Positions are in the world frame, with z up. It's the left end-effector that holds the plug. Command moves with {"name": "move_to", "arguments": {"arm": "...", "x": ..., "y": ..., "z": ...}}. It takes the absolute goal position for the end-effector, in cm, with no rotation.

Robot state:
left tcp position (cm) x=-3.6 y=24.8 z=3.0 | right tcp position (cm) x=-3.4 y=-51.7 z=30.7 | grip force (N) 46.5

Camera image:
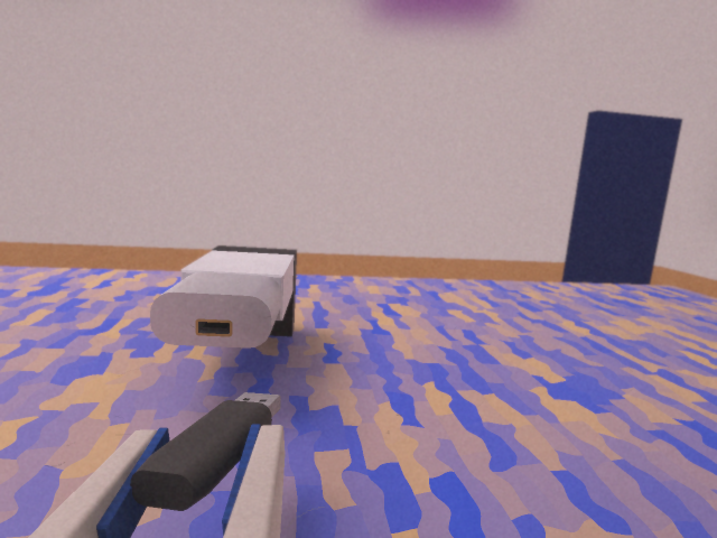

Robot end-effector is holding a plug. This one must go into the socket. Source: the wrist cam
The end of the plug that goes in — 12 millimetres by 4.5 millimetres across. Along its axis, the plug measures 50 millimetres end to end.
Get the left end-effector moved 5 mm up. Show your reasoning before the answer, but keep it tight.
Now at x=-3.6 y=24.8 z=3.0
Move by x=0.0 y=0.0 z=0.5
x: -3.6 + 0.0 = -3.6
y: 24.8 + 0.0 = 24.8
z: 3.0 + 0.5 = 3.5
Answer: {"name": "move_to", "arguments": {"arm": "left", "x": -3.6, "y": 24.8, "z": 3.5}}
